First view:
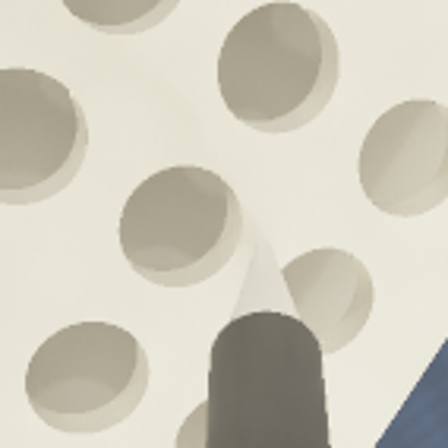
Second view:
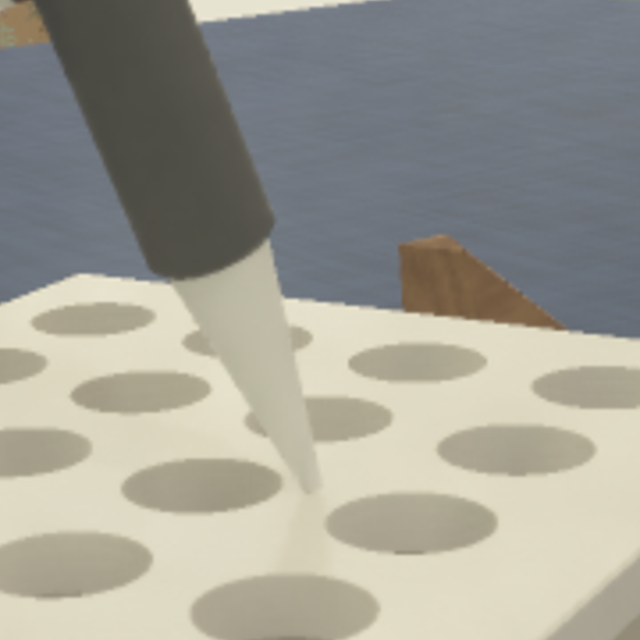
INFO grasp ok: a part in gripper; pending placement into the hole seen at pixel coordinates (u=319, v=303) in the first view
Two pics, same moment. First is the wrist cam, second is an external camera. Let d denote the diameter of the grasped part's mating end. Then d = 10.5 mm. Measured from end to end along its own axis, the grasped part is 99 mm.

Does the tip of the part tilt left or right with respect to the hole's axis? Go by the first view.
Right
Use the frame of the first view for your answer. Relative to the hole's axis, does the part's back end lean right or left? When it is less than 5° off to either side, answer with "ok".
Left
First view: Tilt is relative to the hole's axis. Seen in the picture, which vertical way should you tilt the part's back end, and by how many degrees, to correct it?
Up, 6°
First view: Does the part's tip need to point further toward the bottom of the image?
Yes
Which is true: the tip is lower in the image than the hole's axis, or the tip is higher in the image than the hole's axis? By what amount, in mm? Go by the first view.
Higher, 9.9 mm
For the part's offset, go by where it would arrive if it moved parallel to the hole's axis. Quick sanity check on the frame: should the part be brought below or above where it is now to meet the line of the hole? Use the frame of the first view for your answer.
Below
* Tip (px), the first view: (263, 247)
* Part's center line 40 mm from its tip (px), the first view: (267, 419)
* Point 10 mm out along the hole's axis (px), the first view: (348, 331)
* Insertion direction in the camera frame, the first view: [-0.40, -0.42, 0.81]
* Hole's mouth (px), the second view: (410, 522)
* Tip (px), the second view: (312, 487)
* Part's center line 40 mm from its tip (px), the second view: (164, 129)
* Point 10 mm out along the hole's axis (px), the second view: (409, 422)
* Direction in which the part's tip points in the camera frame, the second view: [0.37, 0.84, 0.41]
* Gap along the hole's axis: 0.5 mm
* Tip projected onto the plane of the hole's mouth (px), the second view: (313, 492)
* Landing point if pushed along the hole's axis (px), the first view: (261, 245)
